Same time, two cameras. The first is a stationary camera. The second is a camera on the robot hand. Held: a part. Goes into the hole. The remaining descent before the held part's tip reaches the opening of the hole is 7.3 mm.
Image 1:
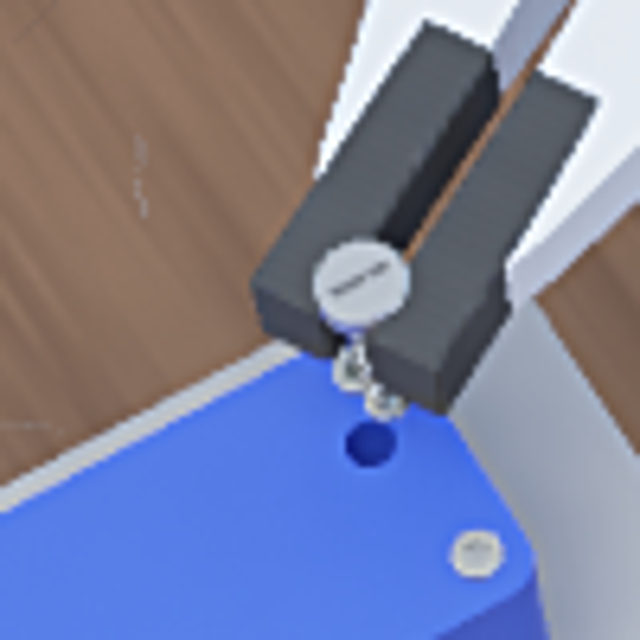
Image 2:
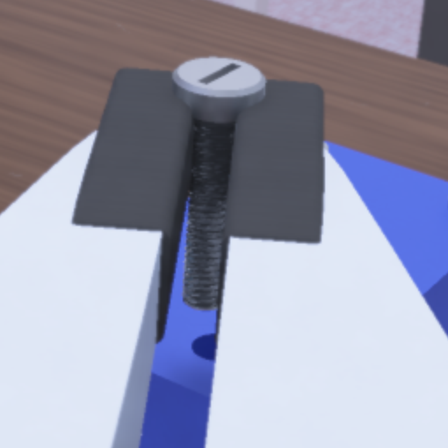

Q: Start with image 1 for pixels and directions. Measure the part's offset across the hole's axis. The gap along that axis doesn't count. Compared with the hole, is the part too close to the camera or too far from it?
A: Too far
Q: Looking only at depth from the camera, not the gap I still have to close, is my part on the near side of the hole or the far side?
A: It's on the far side.
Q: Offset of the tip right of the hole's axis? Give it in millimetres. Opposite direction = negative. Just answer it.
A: 2.7
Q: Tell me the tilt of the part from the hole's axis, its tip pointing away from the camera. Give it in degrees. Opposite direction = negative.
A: 0
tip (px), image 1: [388, 401]
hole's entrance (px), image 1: [370, 443]
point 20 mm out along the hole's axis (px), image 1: [350, 354]
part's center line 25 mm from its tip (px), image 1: [362, 287]
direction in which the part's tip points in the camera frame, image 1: [-0.01, 0.47, 0.88]
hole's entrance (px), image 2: [216, 347]
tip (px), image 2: [204, 300]
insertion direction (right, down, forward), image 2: [-0.10, 0.91, 0.41]
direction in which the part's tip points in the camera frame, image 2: [-0.09, 0.91, 0.40]
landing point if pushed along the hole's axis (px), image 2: [200, 357]
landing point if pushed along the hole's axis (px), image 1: [395, 433]
